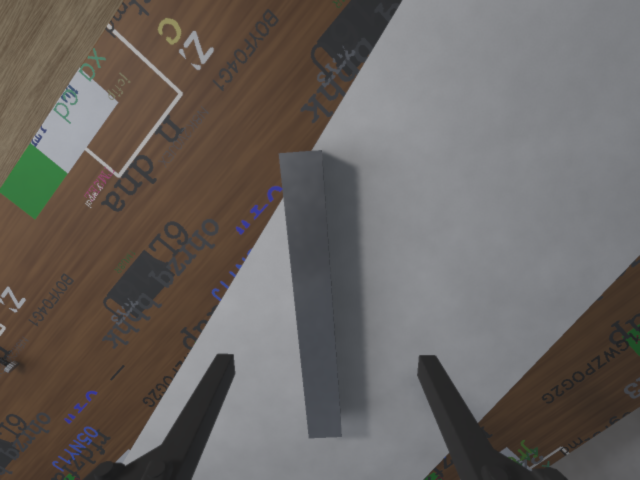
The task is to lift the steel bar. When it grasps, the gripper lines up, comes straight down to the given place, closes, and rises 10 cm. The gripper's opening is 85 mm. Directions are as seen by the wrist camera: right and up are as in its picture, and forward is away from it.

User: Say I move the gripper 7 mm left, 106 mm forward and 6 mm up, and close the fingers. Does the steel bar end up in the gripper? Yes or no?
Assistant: Yes
